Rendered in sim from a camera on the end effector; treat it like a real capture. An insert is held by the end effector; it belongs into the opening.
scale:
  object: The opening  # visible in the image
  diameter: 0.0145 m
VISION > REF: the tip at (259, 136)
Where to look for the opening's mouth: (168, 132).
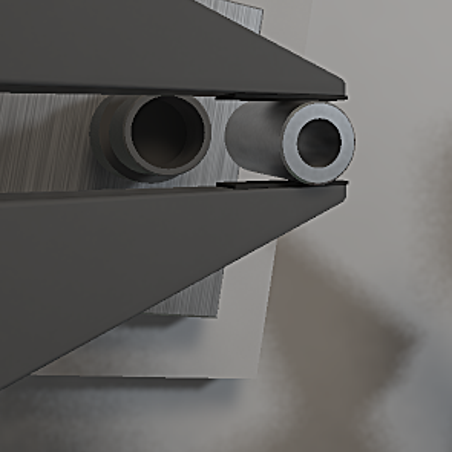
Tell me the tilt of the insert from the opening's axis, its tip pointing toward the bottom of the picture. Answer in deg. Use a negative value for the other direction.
-3.2
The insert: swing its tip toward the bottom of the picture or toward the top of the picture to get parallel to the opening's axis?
Down
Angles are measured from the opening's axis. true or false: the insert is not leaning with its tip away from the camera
true
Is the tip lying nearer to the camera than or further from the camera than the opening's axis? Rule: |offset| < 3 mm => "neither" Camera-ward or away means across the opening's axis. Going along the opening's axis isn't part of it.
Further
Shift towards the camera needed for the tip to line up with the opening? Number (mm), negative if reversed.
8.5
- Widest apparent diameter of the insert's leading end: 72 px
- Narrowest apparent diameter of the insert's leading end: 67 px
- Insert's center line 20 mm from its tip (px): (310, 142)
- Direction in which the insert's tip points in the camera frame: [-0.51, -0.05, 0.86]
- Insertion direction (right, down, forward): [-0.48, 0.00, 0.88]
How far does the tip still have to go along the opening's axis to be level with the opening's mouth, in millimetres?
Can't tell exactly from nearly end-on: about 23 to 40 mm. A look from the side would settle it.
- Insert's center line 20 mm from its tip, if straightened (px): (305, 134)
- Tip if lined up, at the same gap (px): (209, 129)
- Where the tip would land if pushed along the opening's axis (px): (211, 137)
